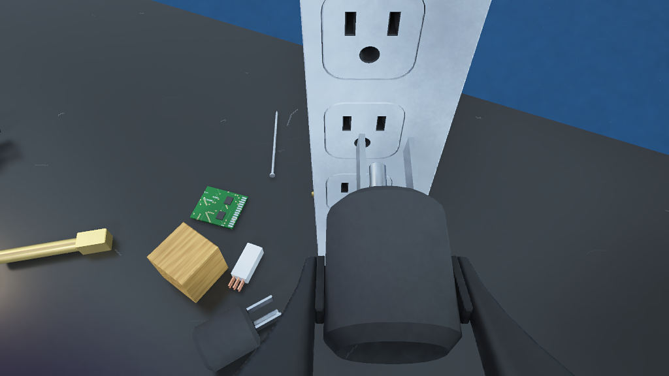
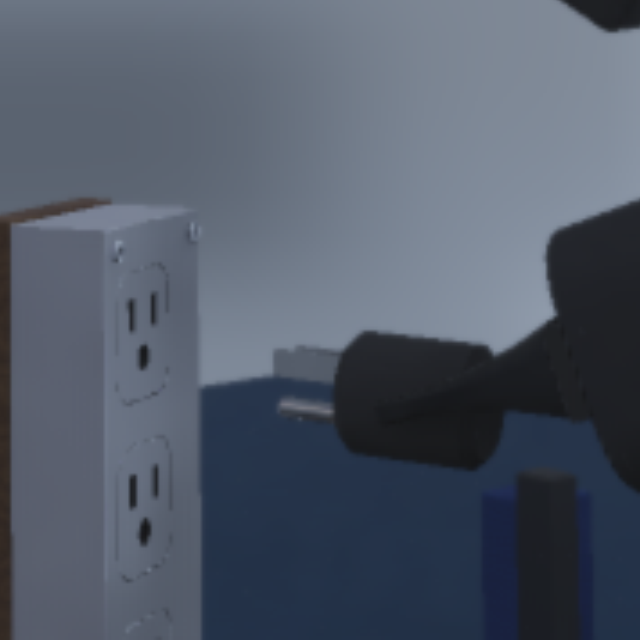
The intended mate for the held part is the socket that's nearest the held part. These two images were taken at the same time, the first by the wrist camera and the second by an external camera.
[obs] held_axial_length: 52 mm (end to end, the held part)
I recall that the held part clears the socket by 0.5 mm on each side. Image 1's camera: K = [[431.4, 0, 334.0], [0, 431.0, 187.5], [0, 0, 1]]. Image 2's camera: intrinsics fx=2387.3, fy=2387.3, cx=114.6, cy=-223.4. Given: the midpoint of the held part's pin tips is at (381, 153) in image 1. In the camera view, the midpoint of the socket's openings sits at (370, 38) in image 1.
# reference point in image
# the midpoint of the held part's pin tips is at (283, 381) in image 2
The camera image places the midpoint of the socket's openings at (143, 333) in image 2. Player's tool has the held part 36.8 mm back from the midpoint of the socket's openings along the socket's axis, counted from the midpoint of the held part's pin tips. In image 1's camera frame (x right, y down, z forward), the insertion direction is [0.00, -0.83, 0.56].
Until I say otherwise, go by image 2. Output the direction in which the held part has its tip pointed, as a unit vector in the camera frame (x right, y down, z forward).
[-0.88, 0.00, 0.47]

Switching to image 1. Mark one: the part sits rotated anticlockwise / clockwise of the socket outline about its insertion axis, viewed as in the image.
clockwise

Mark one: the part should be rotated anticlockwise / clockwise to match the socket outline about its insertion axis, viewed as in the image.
anticlockwise

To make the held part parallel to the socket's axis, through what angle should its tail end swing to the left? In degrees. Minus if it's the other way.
-1

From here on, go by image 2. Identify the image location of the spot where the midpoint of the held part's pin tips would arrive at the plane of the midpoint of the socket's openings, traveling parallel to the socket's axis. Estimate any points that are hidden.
(146, 370)

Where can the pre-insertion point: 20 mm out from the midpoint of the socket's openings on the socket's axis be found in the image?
(216, 338)

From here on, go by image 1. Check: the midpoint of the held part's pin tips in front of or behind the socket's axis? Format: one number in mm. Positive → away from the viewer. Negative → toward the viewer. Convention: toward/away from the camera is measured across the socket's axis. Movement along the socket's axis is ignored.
9

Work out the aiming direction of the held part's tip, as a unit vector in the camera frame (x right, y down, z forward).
[0.01, -0.85, 0.53]

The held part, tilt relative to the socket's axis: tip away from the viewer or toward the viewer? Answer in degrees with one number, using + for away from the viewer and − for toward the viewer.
-2

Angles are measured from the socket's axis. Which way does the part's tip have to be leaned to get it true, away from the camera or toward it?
Away

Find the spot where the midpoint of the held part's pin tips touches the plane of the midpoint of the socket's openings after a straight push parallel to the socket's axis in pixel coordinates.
(374, 63)

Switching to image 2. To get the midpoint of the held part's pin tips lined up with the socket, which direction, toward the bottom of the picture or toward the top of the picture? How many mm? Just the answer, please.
up, 9 mm

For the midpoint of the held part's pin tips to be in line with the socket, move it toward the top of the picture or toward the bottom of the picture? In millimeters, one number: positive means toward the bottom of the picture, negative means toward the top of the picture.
-9
